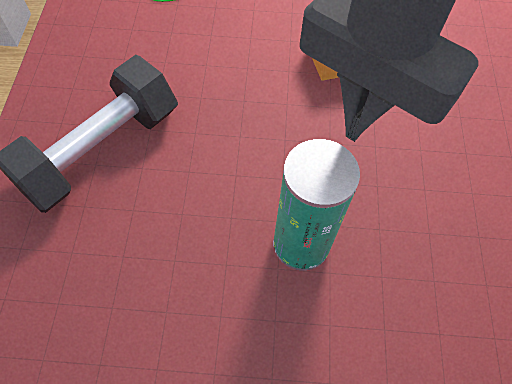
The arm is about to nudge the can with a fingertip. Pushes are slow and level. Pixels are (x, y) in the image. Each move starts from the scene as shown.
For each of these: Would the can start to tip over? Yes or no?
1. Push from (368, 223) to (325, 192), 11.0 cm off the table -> Yes
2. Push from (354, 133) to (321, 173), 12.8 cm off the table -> Yes
